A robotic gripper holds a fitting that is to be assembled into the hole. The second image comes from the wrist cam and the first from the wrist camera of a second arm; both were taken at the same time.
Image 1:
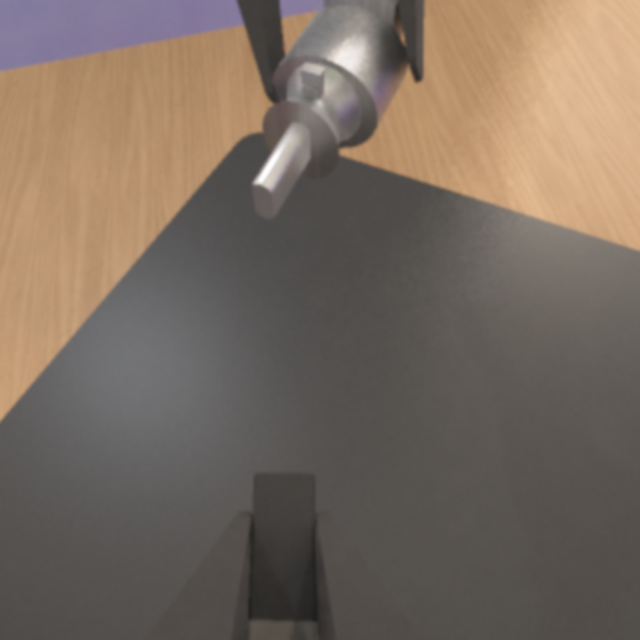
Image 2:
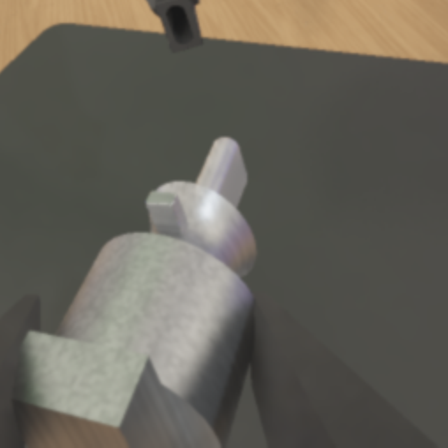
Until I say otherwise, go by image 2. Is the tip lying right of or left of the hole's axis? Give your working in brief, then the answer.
Tip at (231, 160), hole at (179, 25)
Gap along the axis ≈ 67.8 mm
Pushed straight in, it lands at (200, 21)
Its miss has a component of 21.4 px right
Scale that way ≈ 3.17 px/mm
Offset = 21.4 / 3.17 = 6.8 mm
=> Right

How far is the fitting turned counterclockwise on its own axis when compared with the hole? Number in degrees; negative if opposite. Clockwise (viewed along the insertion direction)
-1

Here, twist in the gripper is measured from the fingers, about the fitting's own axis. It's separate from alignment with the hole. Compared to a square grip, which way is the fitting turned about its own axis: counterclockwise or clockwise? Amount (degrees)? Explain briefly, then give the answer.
Across its tip, its midline runs from (220, 159) to (242, 160)
Square in the fingers, that would run from (220, 156) to (243, 163)
So it's rolled about 18° counterclockwise
=> 18° counterclockwise

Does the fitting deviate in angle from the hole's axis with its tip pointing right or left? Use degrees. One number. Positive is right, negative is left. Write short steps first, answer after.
Tip at (231, 160)
50 mm back along its center line: (146, 366)
If it were straight, that would be at (277, 367)
The difference has a component of 130.2 px left
At about 6.21 px/mm, that's 130.2 / 6.21 = 21.0 mm
Its rear end leans asin(21.0 / 50) = 25° that way, so its tip points right
=> 25

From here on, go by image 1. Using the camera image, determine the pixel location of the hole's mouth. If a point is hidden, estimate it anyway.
(285, 486)

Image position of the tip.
(263, 202)

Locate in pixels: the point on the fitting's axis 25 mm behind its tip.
(306, 132)

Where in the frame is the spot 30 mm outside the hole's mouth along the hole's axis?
(288, 340)

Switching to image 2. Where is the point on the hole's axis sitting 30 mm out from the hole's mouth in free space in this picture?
(187, 75)

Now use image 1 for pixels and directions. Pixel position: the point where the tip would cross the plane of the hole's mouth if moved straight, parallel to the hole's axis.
(249, 487)

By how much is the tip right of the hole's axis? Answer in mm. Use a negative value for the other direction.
-6.7

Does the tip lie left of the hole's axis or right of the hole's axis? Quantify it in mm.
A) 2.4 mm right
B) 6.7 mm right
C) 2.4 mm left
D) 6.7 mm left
D
